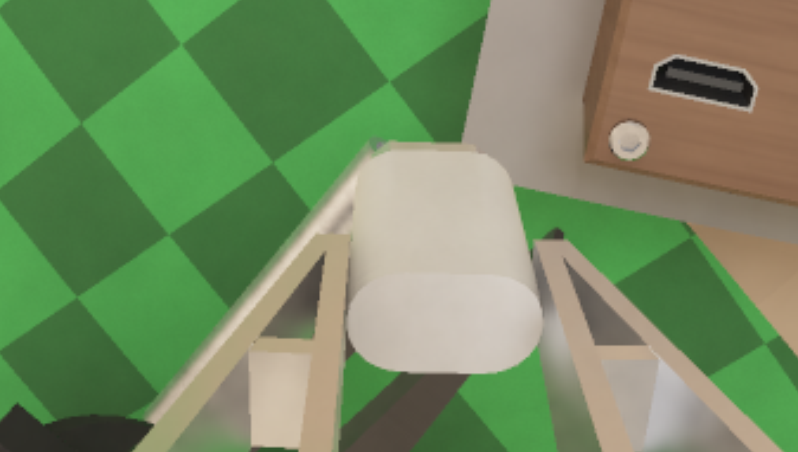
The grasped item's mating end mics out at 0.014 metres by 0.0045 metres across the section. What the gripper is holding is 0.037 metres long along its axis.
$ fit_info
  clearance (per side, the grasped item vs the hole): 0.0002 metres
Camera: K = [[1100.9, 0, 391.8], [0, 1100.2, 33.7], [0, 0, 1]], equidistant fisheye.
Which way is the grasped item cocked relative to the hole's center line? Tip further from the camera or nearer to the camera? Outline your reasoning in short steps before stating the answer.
Tip at [431, 159]
30 mm back along its center line: [442, 286]
If it were straight, that would be at [387, 276]
The difference has a component of 11.3 px further from the camera
At about 9.87 px/mm, that's 11.3 / 9.87 = 1.1 mm
Its tail end leans asin(1.1 / 30) = 2° that way, so its tip points nearer to the camera
=> nearer
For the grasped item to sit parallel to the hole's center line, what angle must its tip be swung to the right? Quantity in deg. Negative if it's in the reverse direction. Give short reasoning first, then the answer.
Tip at [431, 159]
30 mm back along its center line: [442, 286]
If it were straight, that would be at [387, 276]
The difference has a component of 53.7 px to the right
At about 11.01 px/mm, that's 53.7 / 11.01 = 4.9 mm
Its tail end leans asin(4.9 / 30) = 9° that way, so its tip points to the left
=> 9
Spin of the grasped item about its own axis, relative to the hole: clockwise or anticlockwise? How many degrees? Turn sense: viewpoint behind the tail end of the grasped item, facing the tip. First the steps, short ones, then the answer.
Across its tip, its midline runs from [370, 157] to [491, 161]
Matched to the hole, that would run from [371, 150] to [490, 169]
So it's rolled about 8° anticlockwise
=> 8° anticlockwise
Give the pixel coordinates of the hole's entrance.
[705, 81]
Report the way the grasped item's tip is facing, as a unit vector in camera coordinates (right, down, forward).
[0.00, -0.27, 0.96]
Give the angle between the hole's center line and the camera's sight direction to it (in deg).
18
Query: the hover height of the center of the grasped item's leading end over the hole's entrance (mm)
32.0
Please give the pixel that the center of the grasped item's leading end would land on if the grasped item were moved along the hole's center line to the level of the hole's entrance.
[460, 81]
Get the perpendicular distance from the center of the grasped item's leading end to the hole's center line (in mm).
34.9
